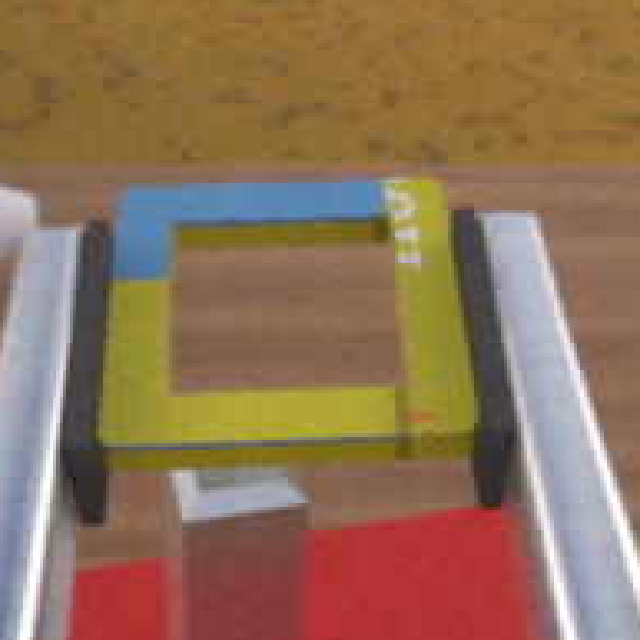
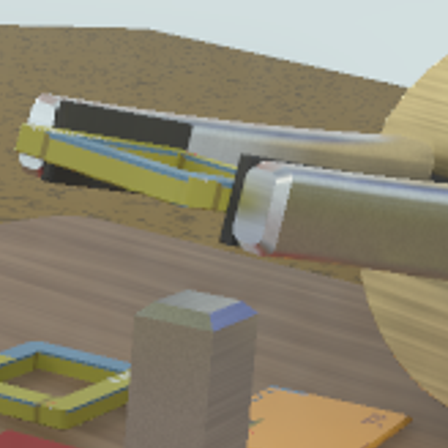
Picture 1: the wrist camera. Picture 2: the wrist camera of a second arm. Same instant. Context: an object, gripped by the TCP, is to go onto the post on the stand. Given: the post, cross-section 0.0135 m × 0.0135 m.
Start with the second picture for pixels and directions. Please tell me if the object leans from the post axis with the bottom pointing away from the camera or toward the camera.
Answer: Toward
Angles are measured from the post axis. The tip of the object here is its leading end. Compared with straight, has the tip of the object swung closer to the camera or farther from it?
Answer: closer
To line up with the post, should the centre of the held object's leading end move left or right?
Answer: Right
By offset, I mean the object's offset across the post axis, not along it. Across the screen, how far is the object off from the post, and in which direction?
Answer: 4.8 mm to the left
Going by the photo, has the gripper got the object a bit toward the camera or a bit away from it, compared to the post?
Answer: A bit away from the camera, 2.4 mm.
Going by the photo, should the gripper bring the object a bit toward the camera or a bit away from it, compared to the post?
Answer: A bit toward the camera, 2.4 mm.
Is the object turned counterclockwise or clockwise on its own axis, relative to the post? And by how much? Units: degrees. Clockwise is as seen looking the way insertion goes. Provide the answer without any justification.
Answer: Clockwise, 12°
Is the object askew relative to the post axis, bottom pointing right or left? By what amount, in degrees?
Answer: Left, 10°
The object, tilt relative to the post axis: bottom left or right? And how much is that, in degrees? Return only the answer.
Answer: Left, 10°
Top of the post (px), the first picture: [234, 455]
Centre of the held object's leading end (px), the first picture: [286, 327]
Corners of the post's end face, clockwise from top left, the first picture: [183, 433], [266, 421], [286, 479], [199, 492]
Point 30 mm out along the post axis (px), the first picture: [237, 223]
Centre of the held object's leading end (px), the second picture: [174, 188]
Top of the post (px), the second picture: [198, 301]
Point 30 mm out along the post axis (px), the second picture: [213, 102]
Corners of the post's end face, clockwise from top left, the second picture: [153, 301], [187, 289], [241, 300], [209, 313]
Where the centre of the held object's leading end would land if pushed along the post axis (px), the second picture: [166, 295]
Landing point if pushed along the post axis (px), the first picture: [281, 446]
